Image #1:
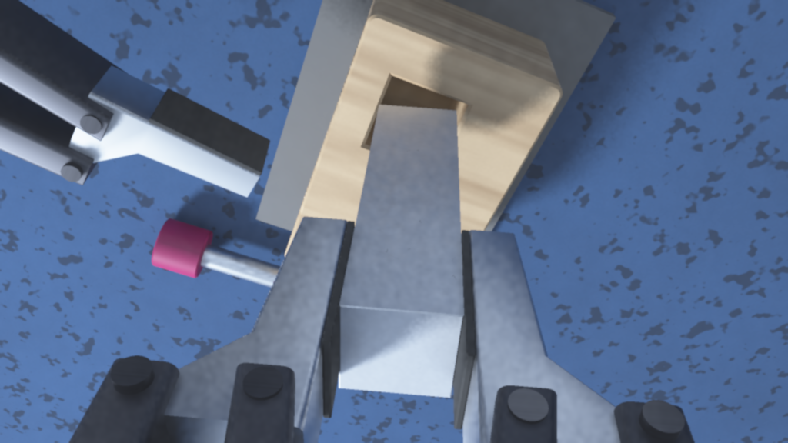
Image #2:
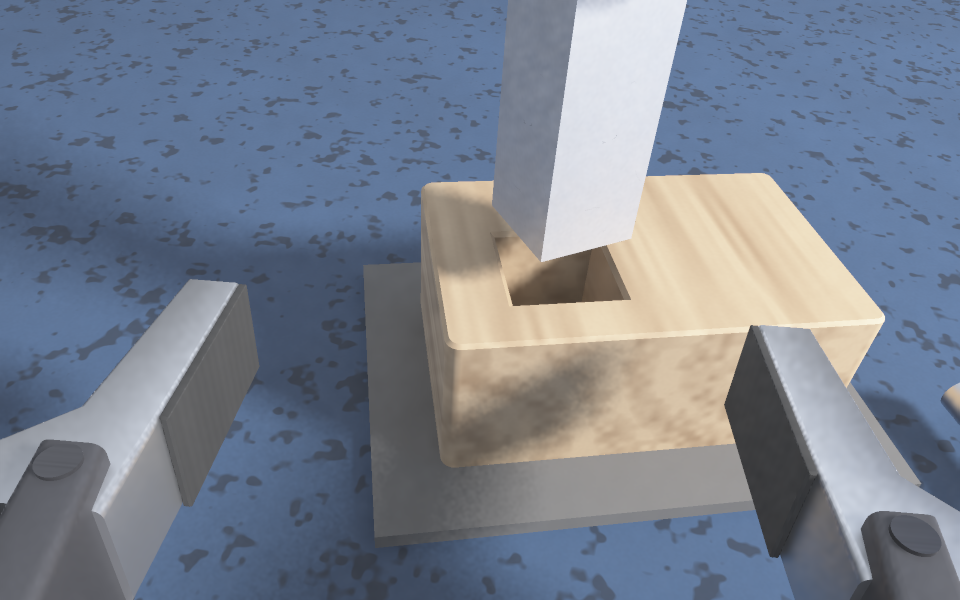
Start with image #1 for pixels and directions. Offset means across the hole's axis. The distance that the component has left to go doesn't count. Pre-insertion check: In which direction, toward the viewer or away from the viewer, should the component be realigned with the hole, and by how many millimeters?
Away from the viewer, 1 mm

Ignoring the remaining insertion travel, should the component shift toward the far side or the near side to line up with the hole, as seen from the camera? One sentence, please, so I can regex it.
It should shift toward the far side.

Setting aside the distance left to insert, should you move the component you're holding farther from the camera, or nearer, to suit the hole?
Farther

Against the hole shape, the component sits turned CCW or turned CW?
CCW

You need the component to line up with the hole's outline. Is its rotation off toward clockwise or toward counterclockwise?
It's off toward counterclockwise.
